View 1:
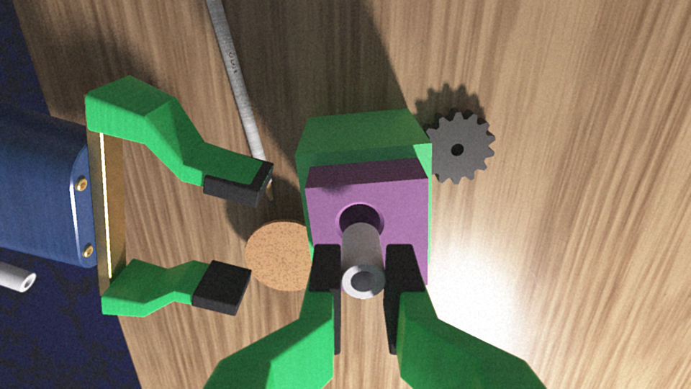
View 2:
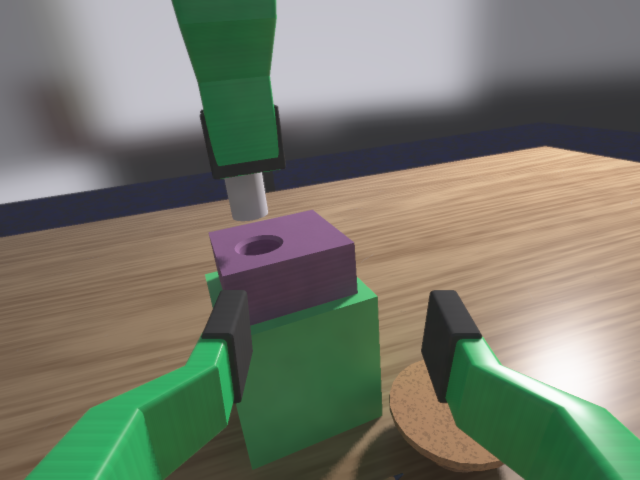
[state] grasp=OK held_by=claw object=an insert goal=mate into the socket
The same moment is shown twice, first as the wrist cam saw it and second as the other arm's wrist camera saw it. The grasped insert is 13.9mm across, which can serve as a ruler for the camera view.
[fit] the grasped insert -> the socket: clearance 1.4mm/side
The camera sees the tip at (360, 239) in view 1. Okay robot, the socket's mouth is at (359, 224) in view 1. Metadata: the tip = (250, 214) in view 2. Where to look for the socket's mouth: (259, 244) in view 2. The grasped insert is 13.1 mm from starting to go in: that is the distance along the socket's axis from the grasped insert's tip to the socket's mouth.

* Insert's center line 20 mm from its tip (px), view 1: (362, 273)
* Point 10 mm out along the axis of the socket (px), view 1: (360, 237)
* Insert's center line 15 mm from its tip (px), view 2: (243, 176)
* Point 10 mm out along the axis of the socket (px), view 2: (255, 221)
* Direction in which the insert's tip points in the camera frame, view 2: [0.10, 0.91, 0.40]
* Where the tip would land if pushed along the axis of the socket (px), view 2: (255, 245)
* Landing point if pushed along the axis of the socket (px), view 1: (359, 221)
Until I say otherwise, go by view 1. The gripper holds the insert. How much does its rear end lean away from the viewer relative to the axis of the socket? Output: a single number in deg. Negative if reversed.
0.0
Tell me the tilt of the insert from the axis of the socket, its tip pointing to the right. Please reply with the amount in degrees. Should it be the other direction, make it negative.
0.1
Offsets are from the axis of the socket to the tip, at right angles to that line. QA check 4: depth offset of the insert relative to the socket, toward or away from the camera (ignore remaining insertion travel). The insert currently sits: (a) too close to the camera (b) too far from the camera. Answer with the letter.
a
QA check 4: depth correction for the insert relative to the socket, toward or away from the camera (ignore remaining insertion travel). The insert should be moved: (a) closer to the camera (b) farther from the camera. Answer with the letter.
b
